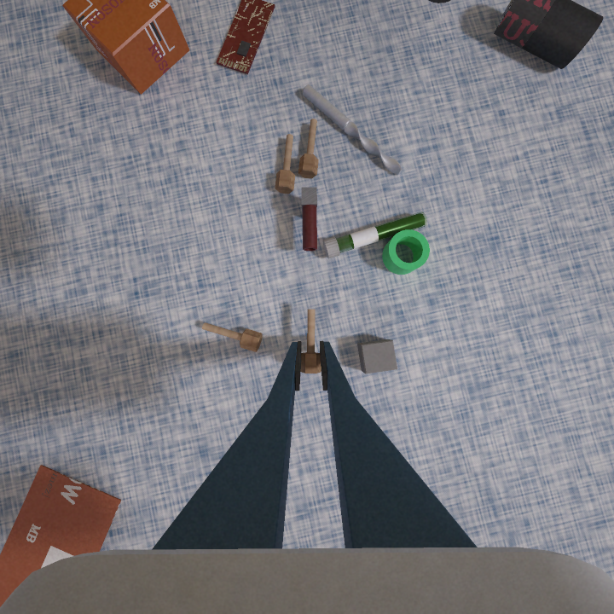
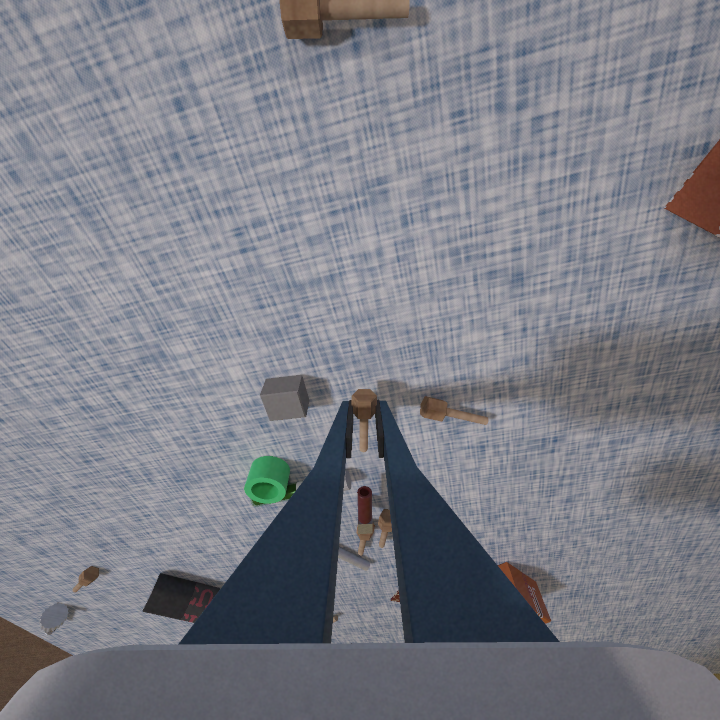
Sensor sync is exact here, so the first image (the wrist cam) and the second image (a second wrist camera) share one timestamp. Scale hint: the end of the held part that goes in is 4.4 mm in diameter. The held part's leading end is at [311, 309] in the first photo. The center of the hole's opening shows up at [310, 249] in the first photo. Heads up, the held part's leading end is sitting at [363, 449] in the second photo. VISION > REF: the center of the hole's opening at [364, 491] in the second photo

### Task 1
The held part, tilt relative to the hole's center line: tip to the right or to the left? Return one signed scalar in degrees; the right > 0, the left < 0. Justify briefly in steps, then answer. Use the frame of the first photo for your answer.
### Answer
Tip at [311, 309]
30 mm back along its center line: [310, 362]
If it were straight, that would be at [312, 362]
The difference has a component of 1.2 px to the left
At about 1.76 px/mm, that's 1.2 / 1.76 = 0.7 mm
Its rear end leans asin(0.7 / 30) = 1° that way, so its tip points to the right
Answer: 1
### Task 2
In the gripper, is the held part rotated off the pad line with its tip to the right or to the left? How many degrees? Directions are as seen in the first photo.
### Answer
Right, 1°
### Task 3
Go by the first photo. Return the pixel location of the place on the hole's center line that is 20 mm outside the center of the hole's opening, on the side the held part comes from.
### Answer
[310, 283]
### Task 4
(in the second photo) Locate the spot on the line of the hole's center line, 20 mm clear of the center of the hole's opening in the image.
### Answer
[364, 468]
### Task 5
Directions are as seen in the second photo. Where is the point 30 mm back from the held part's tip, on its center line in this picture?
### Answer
[364, 404]
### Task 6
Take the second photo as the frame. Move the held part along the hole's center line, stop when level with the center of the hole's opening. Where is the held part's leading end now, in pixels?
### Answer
[364, 491]
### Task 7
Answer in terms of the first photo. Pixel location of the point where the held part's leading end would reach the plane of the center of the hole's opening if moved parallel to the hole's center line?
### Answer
[310, 249]
